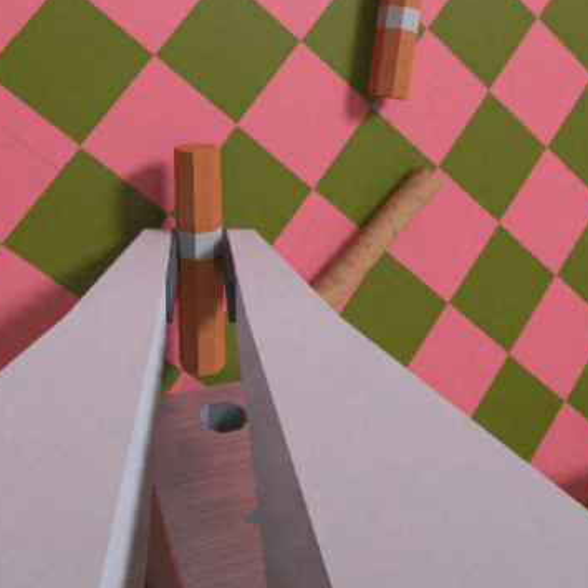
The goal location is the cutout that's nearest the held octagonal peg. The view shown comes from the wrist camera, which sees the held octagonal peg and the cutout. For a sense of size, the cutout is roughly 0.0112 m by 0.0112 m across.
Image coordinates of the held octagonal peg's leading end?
[202, 364]
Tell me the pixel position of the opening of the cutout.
[223, 416]
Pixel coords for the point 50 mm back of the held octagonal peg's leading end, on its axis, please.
[196, 160]
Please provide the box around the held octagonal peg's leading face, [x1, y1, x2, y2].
[179, 351, 224, 377]
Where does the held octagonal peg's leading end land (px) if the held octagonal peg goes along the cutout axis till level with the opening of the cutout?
[202, 413]
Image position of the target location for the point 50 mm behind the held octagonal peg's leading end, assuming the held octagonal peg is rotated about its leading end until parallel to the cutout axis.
[200, 159]
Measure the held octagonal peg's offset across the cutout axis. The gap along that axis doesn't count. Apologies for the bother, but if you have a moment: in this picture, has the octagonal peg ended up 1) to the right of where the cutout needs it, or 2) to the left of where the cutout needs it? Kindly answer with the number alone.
2
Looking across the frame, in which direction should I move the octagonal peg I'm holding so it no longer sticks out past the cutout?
To the right.
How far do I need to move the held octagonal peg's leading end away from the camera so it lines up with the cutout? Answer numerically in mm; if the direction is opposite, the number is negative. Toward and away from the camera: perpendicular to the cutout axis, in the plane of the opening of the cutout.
-1
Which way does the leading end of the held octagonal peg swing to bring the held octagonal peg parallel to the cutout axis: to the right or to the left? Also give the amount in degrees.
left, 1 degree
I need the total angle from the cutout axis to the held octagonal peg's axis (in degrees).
1 degree
